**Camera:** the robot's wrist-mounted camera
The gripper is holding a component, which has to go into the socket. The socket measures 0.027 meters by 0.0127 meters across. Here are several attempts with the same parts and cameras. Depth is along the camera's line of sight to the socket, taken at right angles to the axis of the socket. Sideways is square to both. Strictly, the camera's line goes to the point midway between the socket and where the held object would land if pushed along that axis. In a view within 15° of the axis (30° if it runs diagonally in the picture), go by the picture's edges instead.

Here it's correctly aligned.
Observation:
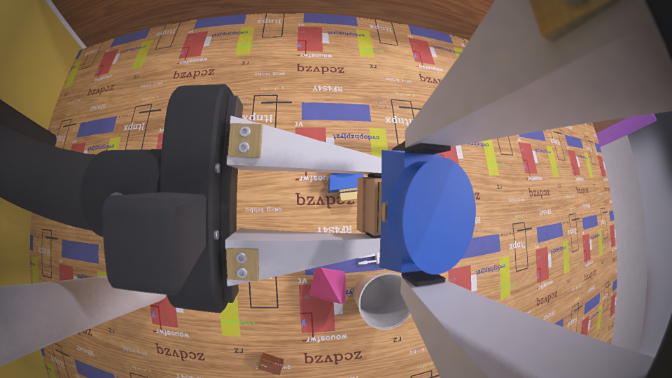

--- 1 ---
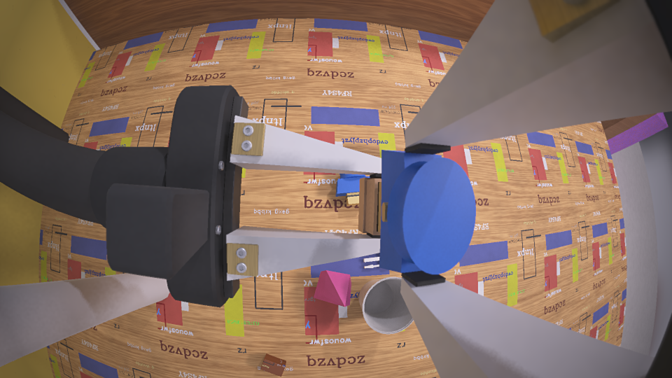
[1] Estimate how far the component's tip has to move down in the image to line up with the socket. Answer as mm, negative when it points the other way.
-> 0.1
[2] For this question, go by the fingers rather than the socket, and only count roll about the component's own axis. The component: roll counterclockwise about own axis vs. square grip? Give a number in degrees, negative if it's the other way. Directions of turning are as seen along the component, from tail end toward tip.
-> 0.0
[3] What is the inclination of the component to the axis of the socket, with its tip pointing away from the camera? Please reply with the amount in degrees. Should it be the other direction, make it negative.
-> -2.7
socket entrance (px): (388, 207)
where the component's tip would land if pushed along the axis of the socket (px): (388, 207)

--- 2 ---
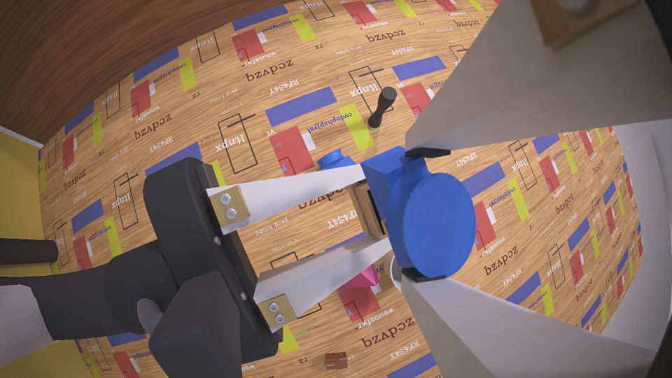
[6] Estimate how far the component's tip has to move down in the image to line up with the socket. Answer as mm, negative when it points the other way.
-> 3.6
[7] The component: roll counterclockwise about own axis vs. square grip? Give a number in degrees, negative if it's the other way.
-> 25.4
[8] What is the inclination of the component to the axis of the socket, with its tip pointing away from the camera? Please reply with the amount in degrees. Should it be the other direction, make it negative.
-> -3.5
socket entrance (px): (385, 208)
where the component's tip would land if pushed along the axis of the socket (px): (383, 201)

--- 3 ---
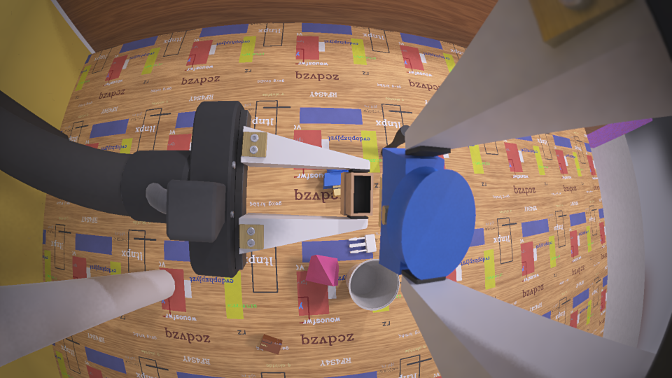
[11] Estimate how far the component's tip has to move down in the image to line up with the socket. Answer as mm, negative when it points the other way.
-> -2.4
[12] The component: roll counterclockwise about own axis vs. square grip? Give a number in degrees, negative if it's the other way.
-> 2.0
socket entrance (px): (362, 194)
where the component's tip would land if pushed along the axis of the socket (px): (364, 198)

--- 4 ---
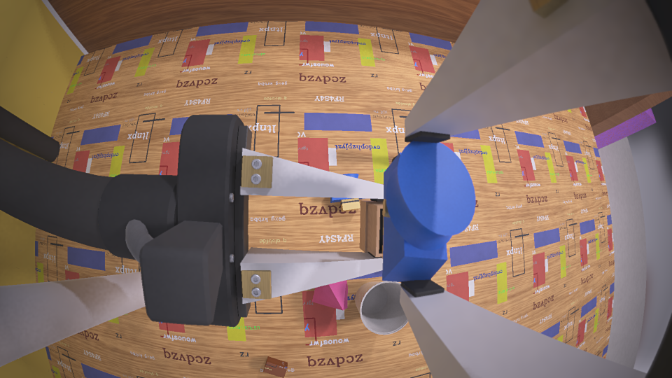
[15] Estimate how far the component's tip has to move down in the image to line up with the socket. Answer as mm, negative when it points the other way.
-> -2.0
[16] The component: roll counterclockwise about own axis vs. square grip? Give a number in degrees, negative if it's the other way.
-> -9.5
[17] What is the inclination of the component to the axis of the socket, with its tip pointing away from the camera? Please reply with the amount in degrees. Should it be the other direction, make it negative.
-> 16.0
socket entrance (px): (389, 231)
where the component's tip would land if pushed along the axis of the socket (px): (382, 231)

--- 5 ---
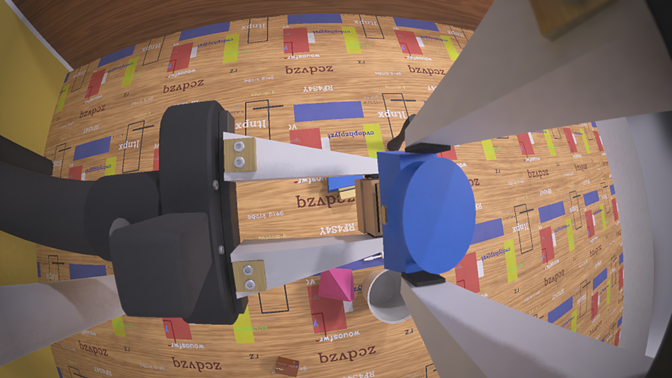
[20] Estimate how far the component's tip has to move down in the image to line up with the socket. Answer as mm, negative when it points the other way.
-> 0.1
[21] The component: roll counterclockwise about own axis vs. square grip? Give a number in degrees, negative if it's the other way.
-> 5.3
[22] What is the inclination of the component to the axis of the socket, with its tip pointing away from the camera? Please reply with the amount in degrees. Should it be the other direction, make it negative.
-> 0.0
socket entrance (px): (387, 207)
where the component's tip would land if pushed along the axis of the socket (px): (387, 206)
